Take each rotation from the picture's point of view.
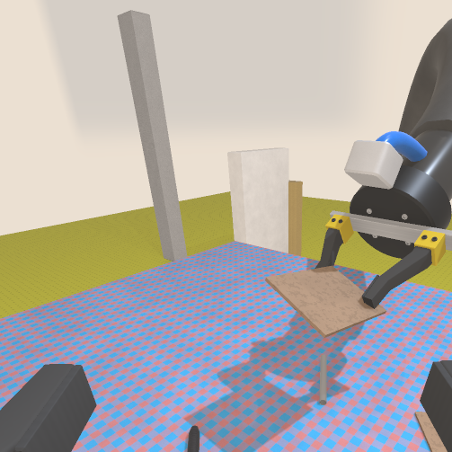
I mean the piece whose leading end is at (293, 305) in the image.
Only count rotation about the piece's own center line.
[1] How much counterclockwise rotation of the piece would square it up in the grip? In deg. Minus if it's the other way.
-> 21
